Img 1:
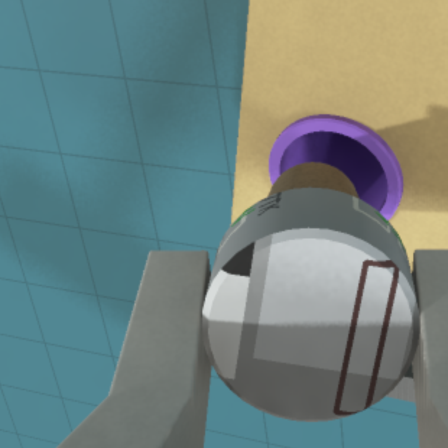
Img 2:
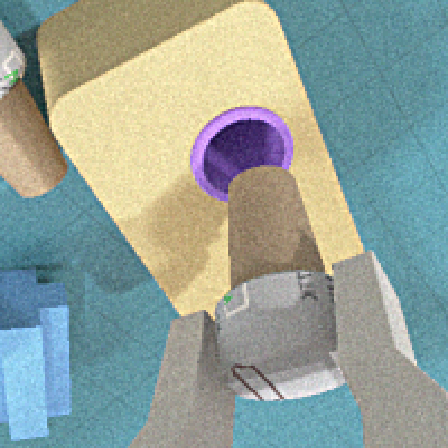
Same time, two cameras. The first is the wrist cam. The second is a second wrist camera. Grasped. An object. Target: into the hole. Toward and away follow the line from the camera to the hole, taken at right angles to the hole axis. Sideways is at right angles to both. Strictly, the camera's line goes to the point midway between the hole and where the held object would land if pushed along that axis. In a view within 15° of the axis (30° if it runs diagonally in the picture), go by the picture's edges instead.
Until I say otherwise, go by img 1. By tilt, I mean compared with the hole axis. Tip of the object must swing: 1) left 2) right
2

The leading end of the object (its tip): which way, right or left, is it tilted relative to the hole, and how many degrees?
Left, 10°

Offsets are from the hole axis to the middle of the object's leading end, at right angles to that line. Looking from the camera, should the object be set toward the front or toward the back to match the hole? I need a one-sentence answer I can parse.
It should be set toward the back.

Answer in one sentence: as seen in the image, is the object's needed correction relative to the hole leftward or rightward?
Its needed correction is rightward.

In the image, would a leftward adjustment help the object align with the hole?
No

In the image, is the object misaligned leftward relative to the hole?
Yes

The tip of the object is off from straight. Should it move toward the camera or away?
toward
